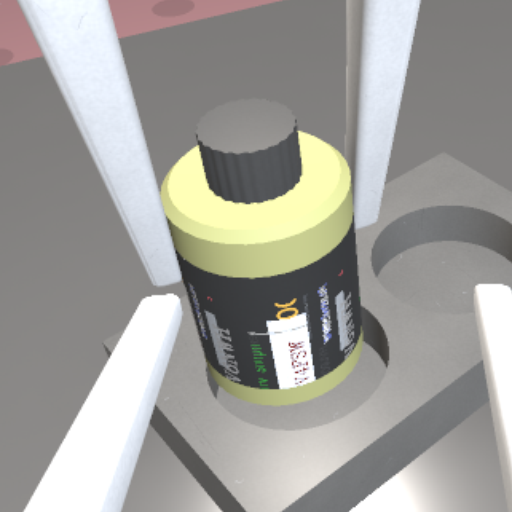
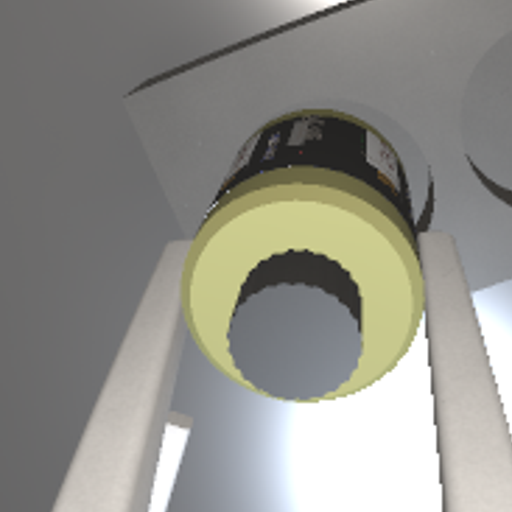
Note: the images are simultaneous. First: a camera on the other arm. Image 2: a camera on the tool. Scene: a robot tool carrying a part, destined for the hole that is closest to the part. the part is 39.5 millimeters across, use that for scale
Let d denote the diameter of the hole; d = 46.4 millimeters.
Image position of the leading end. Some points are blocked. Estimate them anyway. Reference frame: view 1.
(285, 347)
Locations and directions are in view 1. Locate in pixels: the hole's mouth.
(298, 354)
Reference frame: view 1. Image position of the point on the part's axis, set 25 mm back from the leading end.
(273, 276)
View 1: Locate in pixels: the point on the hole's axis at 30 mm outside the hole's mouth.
(284, 268)
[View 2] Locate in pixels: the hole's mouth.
(330, 200)
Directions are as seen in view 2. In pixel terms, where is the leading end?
(318, 193)
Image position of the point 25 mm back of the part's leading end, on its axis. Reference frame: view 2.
(311, 236)
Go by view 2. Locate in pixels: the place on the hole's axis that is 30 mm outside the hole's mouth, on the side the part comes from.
(324, 254)
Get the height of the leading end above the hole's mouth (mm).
1.6
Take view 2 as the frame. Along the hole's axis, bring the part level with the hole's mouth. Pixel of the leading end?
(319, 191)
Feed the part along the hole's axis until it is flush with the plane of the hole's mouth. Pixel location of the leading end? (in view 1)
(286, 351)
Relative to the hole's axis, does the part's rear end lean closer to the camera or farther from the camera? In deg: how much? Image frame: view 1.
0°
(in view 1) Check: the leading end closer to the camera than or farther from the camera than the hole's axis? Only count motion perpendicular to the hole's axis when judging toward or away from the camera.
Farther
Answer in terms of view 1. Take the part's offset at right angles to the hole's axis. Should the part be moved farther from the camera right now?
No
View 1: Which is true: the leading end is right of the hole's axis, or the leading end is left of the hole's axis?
Left
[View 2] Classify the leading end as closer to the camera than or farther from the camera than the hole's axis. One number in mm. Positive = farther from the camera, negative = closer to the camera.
-1.7
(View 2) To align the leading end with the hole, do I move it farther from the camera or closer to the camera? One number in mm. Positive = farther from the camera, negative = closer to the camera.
1.7
